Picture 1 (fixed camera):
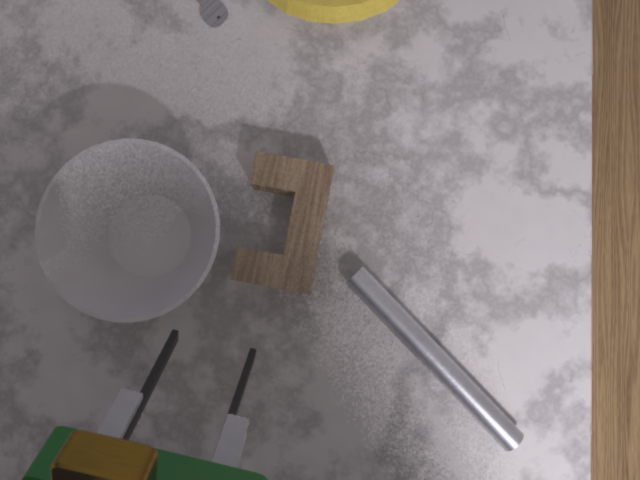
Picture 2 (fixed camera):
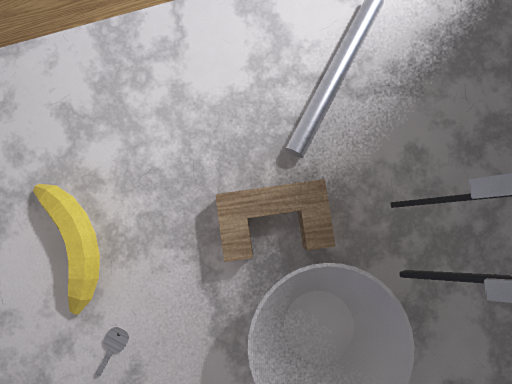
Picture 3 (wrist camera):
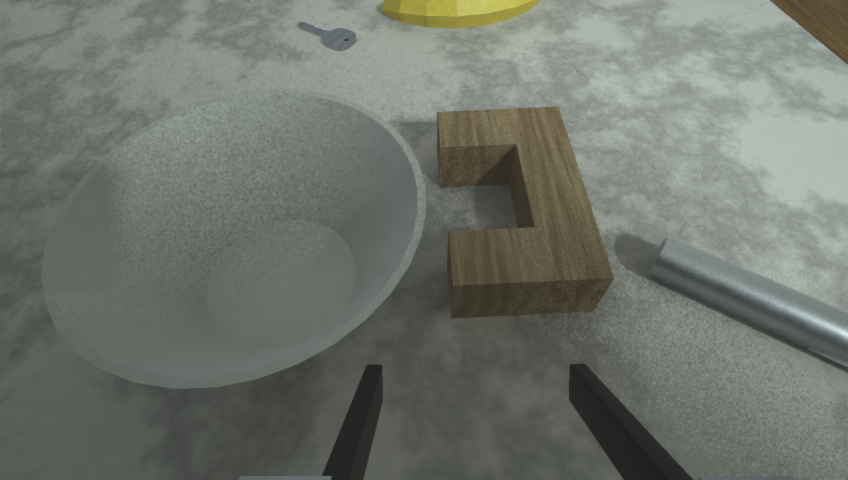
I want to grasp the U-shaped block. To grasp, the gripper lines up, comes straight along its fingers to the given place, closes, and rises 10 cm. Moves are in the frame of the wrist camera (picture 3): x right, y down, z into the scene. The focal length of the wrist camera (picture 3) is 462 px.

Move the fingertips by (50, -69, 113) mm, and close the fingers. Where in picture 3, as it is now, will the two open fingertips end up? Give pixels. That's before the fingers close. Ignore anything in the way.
(489, 198) and (594, 197)

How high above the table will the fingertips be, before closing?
9 mm

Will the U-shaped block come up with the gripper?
Yes
